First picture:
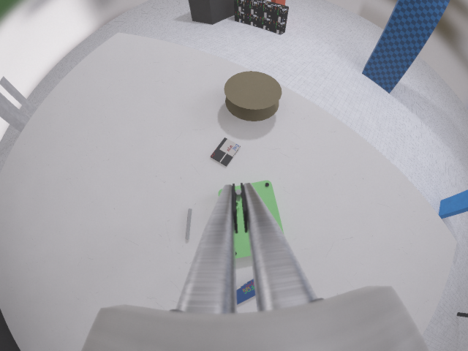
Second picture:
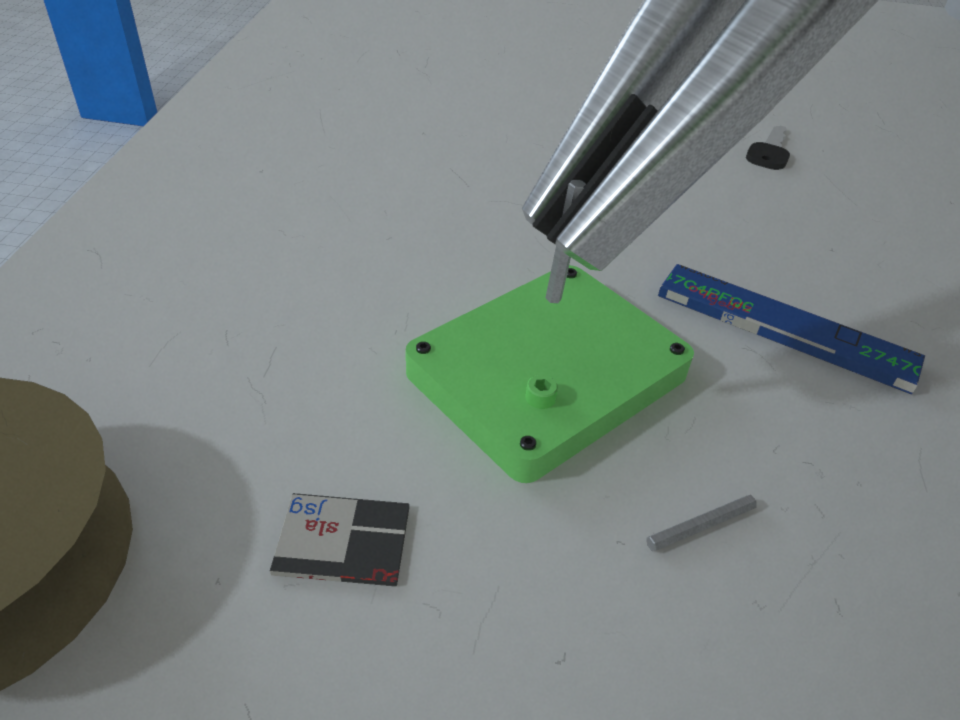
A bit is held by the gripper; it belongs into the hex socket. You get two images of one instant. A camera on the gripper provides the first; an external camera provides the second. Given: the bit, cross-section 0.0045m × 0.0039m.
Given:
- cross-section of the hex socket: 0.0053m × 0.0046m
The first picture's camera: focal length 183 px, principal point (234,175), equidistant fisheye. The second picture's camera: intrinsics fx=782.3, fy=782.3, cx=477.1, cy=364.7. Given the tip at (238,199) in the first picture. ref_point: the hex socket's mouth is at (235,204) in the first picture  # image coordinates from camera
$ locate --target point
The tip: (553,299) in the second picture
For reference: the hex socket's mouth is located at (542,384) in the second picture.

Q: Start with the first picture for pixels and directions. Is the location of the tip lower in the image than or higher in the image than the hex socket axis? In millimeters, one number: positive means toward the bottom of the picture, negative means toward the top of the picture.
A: 1.3
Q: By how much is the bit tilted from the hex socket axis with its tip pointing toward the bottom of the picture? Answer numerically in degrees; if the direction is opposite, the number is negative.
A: -4
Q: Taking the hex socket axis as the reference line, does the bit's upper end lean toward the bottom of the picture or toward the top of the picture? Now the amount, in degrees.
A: 4° down
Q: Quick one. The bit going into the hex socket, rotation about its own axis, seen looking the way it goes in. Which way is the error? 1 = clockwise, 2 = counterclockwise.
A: 1
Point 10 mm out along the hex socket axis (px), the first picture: (235,202)
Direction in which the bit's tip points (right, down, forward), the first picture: [0.02, 0.27, 0.96]
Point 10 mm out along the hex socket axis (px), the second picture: (546,360)
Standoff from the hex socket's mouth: 29.5 mm
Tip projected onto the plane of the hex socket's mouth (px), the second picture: (541,377)
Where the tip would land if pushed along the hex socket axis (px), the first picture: (238,205)
